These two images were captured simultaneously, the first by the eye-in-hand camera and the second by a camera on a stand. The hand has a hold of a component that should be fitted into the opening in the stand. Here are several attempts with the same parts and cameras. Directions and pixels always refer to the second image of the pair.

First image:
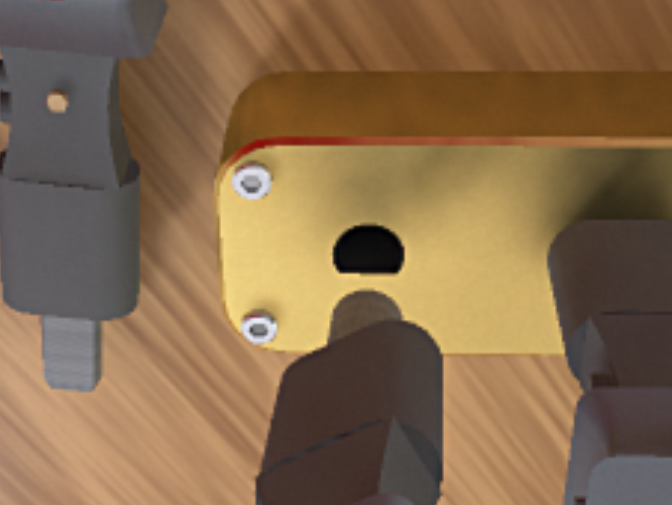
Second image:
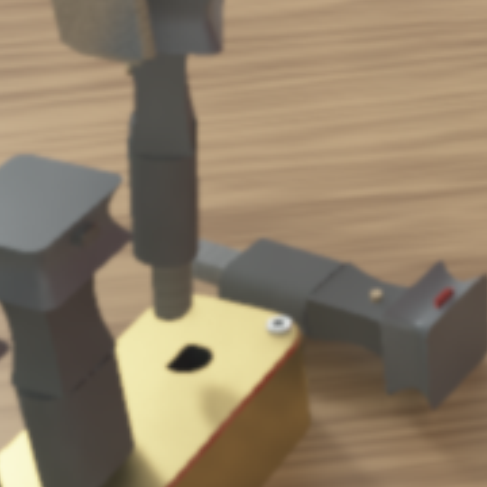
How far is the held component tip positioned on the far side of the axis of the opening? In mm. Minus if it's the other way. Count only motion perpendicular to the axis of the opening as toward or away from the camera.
1.5

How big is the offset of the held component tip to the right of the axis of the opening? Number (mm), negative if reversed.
-2.1

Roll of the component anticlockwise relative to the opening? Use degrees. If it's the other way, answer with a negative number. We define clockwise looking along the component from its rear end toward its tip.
30

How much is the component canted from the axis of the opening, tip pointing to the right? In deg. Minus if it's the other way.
-7

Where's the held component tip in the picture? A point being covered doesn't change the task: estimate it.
[168, 310]

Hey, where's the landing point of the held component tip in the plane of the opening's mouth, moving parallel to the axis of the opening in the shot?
[176, 355]

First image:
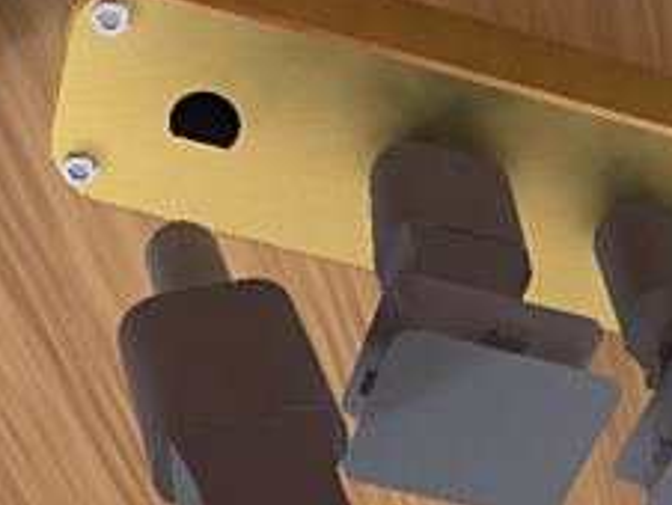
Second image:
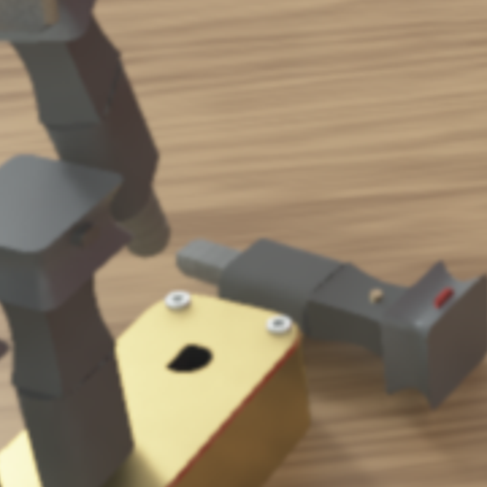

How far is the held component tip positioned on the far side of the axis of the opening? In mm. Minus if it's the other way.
3.0

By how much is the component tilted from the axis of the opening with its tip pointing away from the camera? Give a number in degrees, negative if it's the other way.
14

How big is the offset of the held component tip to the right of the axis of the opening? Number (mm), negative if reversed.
-3.3

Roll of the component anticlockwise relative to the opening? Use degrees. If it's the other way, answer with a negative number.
17

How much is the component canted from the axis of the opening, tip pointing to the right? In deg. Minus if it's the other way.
10

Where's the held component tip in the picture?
[149, 242]

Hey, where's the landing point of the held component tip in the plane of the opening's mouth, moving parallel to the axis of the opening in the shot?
[169, 352]

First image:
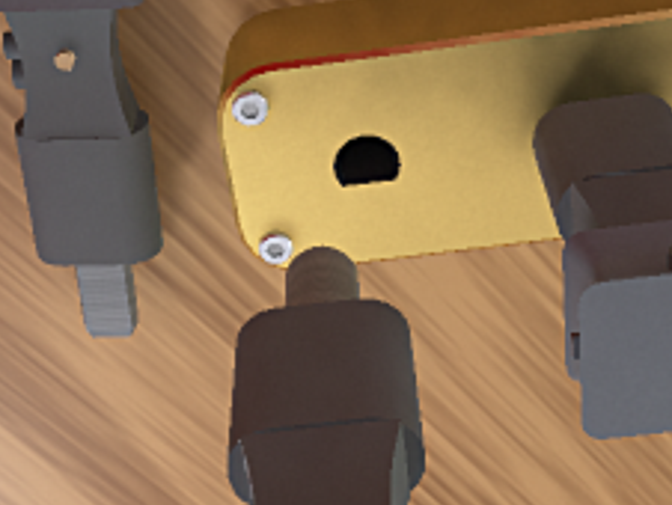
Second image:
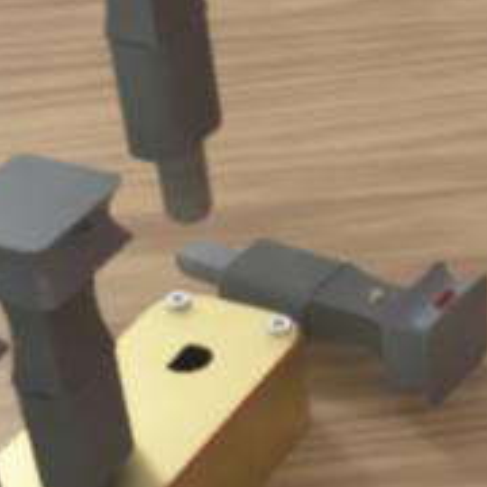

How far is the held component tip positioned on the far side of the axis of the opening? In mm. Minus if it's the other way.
4.9

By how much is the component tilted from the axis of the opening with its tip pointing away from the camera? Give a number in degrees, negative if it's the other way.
0

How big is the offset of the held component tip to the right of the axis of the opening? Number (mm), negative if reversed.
4.6

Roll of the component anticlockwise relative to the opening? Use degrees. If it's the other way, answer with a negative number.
-1

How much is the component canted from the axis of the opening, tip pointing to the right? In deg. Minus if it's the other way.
0

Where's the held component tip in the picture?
[189, 213]

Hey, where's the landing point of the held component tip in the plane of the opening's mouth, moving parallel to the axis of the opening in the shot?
[209, 340]
